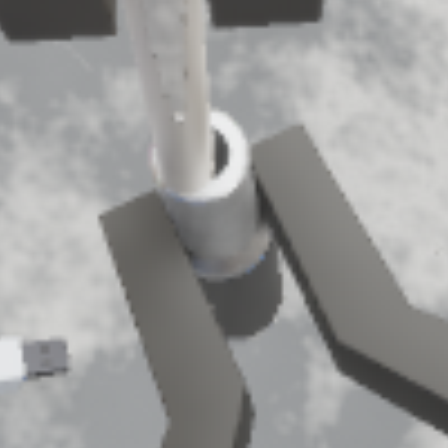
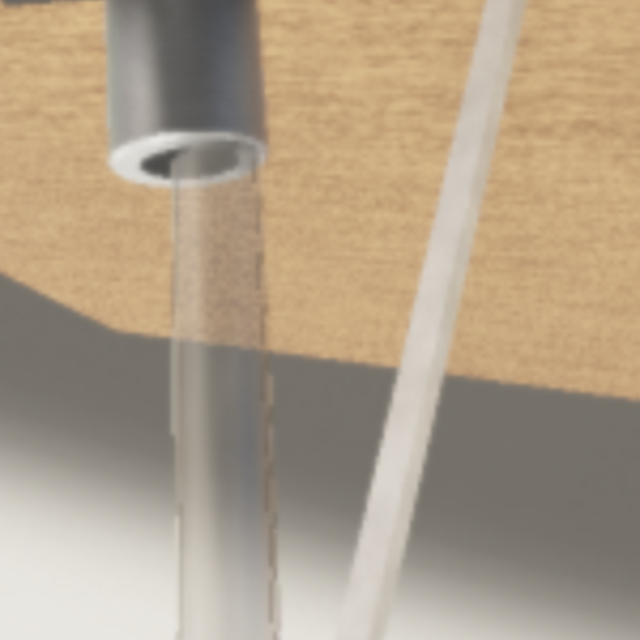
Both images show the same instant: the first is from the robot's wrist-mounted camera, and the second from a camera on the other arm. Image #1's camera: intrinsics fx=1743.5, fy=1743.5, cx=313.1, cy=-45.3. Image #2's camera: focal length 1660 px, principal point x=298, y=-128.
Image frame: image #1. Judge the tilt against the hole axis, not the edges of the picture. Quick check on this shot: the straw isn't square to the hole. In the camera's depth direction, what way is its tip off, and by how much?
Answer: Away from the camera, 3°

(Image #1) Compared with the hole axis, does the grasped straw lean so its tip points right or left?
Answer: left

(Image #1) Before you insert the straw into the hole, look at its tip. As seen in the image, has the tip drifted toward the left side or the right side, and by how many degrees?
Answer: The left side, 2 degrees

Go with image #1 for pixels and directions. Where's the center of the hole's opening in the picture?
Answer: x=198, y=154

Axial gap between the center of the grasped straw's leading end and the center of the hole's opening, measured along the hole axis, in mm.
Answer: 0.4 mm

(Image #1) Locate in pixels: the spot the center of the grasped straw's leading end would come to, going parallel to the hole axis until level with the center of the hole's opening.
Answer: x=186, y=168

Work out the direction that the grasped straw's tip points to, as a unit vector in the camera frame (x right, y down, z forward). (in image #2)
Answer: [-0.05, -0.85, 0.52]

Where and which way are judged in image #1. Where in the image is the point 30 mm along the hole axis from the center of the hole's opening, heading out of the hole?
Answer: x=178, y=77

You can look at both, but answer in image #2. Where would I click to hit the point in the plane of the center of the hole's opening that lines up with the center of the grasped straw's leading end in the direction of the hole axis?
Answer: x=215, y=157

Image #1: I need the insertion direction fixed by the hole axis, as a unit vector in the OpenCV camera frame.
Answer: [0.01, 0.38, 0.92]

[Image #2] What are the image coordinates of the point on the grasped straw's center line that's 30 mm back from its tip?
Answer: x=227, y=588

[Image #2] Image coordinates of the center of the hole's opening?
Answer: x=189, y=163

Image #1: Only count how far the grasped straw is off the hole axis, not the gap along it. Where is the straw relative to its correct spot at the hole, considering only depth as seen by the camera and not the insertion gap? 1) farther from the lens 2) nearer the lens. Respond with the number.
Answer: 2

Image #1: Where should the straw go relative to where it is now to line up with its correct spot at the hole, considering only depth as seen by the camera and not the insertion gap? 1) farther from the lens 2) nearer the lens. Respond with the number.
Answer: 1

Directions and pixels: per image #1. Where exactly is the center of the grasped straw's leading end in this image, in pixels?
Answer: x=186, y=167

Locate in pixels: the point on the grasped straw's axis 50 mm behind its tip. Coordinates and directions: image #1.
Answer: x=169, y=50

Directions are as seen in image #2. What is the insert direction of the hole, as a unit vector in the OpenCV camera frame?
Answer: [-0.08, -0.88, 0.47]

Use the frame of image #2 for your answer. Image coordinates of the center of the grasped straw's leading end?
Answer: x=216, y=161

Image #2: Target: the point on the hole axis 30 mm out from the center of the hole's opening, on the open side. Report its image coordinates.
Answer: x=210, y=589
